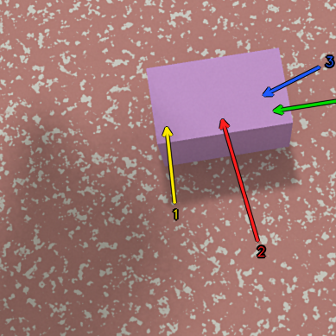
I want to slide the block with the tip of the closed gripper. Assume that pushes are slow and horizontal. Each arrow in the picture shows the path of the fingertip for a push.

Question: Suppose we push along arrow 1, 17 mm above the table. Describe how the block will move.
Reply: It slides, and turns clockwise by about 30° (seen from above).
